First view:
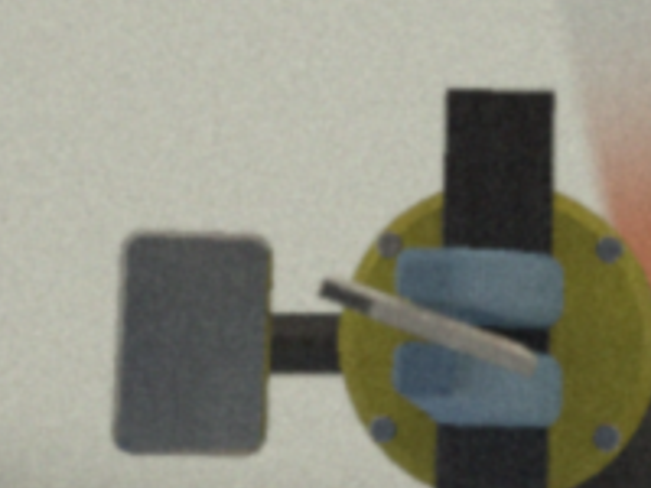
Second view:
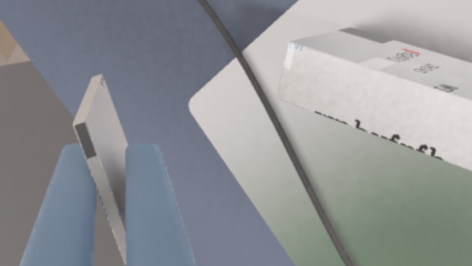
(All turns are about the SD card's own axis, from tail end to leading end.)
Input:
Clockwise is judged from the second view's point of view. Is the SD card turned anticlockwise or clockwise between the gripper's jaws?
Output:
Anticlockwise
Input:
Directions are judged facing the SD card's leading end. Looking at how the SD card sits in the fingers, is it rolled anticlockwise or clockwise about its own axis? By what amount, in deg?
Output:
19° clockwise
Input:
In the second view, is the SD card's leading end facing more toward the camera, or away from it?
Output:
Away
